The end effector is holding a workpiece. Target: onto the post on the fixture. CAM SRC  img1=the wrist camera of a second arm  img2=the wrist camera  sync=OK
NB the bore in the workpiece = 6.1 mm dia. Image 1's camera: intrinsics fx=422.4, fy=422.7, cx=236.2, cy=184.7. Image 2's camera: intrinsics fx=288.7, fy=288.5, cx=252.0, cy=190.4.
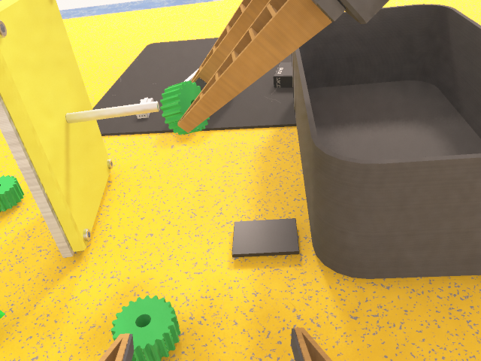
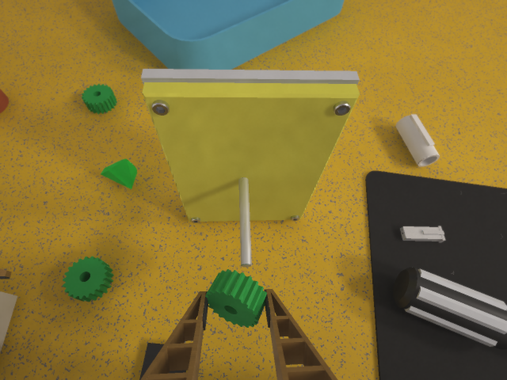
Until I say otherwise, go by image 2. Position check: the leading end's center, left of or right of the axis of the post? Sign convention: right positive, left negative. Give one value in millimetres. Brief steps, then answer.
Leading end at [241, 288], post at [246, 265]
Gap along the axis ≈ 9.2 mm
Pushed straight on, it lands at [241, 267]
Its miss has a component of 5.2 px left
Scale that way ≈ 2.15 px/mm
Offset = 5.2 / 2.15 = 2.4 mm
Answer: -2.4
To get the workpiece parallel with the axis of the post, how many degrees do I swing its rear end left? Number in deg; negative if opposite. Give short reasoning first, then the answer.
Leading end at [241, 288]
10 mm back along its center line: [232, 307]
If it were straight, that would be at [242, 311]
The difference has a component of 9.9 px left
At about 2.31 px/mm, that's 9.9 / 2.31 = 4.3 mm
Its rear end leans asin(4.3 / 10) = 25° that way, so its leading end points right
Answer: -25
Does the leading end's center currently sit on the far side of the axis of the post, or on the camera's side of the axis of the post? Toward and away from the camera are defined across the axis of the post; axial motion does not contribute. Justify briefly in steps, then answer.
Image 2: leading end at [241, 288], post at [246, 265]
Image 1: leading end at [177, 110], post at [158, 106]
Let g be the gap along the axis, d the offset away from image 2's camera, and s the offset to the right in image 2
s ≈ -2.4 mm
In image 2 it looks 9.6 mm out along the axis: 0.97 g + 0.26 d = 9.6
In image 1 it looks 3.4 mm across the axis (down is positive): 0.91 d - 0.42 s = 3.4
Solving: g = 9.2 mm, d = 2.6 mm
Answer: far side
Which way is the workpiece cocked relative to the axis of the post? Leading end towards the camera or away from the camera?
away
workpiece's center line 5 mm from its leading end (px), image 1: [184, 108]
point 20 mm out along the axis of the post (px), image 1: [197, 101]
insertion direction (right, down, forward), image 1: [-0.99, 0.13, 0.00]
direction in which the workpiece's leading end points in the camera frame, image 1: [-0.84, 0.11, 0.54]
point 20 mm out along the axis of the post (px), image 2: [247, 312]
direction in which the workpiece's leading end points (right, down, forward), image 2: [0.38, -0.59, 0.71]
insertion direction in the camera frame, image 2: [-0.04, -0.87, 0.49]
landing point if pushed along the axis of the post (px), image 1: [159, 113]
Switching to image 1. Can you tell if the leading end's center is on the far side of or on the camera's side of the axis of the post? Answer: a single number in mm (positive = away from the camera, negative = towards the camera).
-1.1
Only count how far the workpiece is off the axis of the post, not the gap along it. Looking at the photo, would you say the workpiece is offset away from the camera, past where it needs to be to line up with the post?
No
